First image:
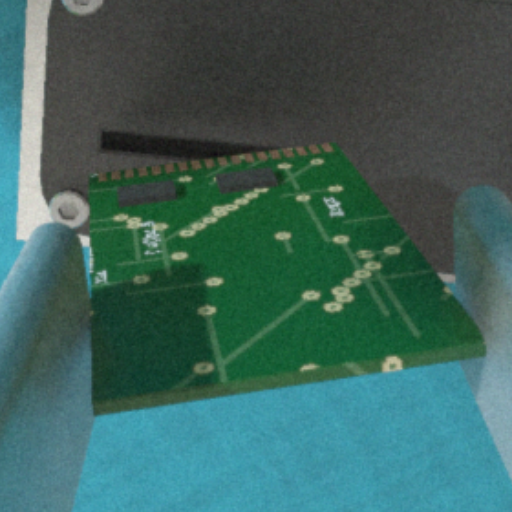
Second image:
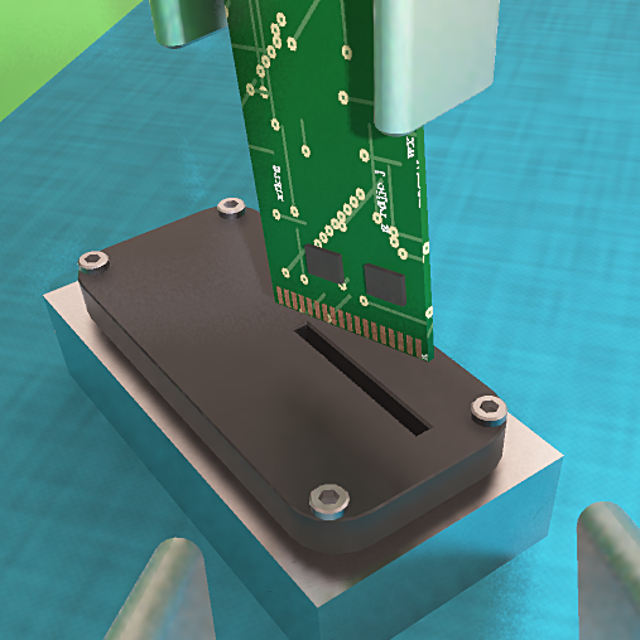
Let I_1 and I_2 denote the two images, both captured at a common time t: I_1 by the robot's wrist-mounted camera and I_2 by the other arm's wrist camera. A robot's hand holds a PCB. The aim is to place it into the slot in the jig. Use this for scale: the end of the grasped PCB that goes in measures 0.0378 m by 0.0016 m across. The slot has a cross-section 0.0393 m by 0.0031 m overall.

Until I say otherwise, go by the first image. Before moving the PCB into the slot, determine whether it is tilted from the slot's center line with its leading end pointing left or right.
left

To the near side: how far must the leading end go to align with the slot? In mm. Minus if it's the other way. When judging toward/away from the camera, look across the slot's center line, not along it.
-2

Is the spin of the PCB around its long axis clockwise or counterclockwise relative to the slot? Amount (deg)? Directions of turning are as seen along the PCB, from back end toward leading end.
11 deg counterclockwise

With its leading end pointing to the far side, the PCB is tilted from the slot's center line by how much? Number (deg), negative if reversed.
-2

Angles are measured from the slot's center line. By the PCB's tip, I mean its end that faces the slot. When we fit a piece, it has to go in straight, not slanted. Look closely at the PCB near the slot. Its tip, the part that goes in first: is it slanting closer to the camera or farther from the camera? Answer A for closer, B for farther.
A

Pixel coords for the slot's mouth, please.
(219, 152)

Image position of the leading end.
(213, 162)

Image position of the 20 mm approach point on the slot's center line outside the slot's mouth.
(217, 192)

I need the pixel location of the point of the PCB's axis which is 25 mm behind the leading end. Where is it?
(237, 225)

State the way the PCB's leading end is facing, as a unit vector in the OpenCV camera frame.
[-0.13, -0.33, 0.94]

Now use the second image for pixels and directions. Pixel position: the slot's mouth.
(357, 374)

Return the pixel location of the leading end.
(349, 329)

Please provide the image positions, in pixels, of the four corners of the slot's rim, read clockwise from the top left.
(293, 328), (306, 322), (429, 426), (416, 434)

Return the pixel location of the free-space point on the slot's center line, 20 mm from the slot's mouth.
(355, 288)

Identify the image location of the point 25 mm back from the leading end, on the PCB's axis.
(334, 196)

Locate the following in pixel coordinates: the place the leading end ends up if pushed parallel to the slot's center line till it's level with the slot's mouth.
(351, 381)

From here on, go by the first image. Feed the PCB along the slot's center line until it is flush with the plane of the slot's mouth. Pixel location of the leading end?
(215, 140)

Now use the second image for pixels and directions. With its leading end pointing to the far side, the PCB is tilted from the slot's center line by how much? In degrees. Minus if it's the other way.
-7

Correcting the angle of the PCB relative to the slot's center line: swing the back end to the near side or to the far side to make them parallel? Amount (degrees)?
7 deg to the near side

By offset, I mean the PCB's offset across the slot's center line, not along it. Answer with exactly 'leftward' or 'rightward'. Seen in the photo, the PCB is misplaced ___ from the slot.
leftward

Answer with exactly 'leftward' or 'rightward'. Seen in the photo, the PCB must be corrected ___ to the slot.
rightward
